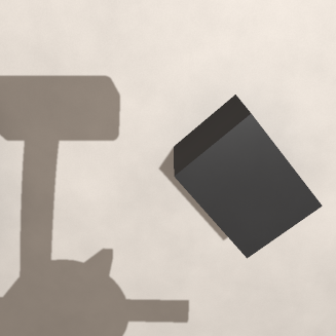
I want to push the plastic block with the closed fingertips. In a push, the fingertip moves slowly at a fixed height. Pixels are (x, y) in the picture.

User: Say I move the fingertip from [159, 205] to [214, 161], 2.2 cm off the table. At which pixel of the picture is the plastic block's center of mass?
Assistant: [241, 173]

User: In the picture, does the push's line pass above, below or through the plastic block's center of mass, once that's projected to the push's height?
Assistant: Above it

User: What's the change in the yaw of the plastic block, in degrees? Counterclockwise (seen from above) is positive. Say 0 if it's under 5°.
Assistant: -23
